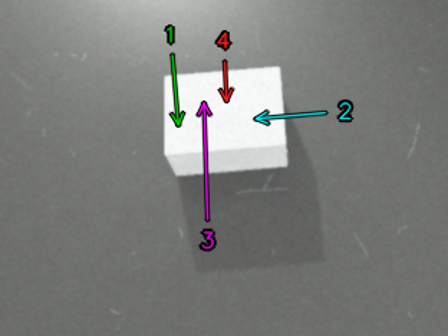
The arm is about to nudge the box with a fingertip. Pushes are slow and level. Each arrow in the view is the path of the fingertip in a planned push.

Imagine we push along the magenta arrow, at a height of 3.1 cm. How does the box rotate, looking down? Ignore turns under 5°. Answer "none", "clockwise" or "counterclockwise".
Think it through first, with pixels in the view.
The push goes from [207, 219] to [203, 103].
In the view, it goes mostly up.
The center of mass is at [227, 122]. Projected to the push's height, it's at [225, 115].
The push's line passes left of the center of mass.
Pushing up, left of the center of mass, turns it clockwise.
Answer: clockwise
